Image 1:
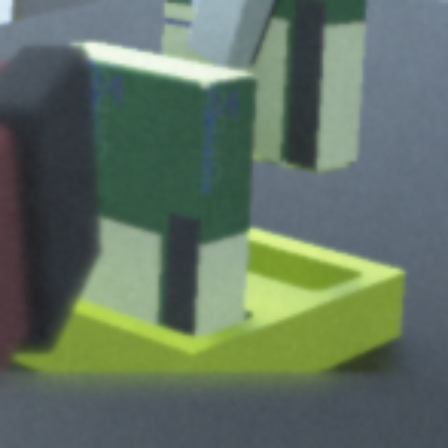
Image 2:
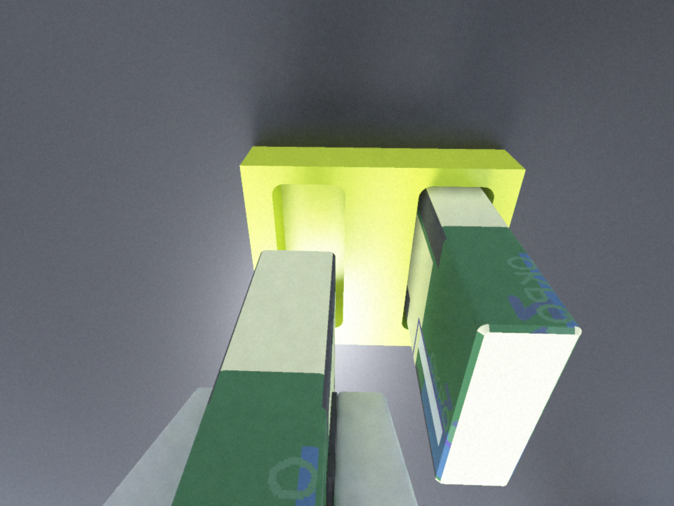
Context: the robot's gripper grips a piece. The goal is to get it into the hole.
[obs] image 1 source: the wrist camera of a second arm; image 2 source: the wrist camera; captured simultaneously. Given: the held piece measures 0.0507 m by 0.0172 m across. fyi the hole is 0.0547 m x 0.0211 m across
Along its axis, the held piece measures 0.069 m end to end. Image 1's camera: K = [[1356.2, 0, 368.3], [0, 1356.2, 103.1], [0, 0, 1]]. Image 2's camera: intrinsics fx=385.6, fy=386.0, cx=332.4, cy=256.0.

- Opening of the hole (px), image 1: (256, 257)
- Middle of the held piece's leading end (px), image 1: (256, 150)
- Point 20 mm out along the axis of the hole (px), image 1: (260, 180)
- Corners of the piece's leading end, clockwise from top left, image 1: (162, 137), (203, 130), (353, 163), (315, 173)
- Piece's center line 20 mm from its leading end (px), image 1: (260, 70)
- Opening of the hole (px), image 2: (311, 264)
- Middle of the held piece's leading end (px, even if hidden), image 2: (302, 329)
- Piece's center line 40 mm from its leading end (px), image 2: (279, 490)
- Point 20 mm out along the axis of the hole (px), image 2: (305, 306)
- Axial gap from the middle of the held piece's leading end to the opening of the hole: 27.2 mm
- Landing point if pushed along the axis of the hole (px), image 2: (311, 269)
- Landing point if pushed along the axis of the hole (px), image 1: (250, 255)
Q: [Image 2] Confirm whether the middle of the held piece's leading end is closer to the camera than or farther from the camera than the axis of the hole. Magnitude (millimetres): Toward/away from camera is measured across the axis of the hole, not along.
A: Farther, 1.9 mm
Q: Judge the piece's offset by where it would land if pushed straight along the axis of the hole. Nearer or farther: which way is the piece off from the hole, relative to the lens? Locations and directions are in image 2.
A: Farther
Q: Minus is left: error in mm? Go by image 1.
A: -1.4 mm
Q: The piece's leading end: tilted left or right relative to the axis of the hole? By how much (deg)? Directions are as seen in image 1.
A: 0°
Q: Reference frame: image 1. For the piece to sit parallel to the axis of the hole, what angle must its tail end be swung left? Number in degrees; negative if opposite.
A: 0
